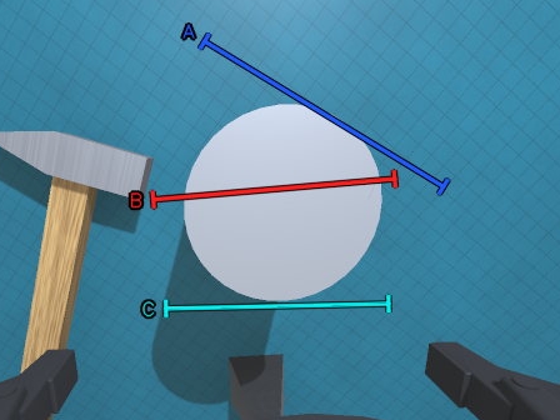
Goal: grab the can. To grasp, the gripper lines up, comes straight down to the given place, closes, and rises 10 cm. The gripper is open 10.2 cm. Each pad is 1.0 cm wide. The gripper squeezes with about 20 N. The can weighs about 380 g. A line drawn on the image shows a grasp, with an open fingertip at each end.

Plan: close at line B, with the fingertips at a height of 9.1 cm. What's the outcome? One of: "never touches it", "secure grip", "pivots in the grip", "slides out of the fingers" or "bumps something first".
secure grip
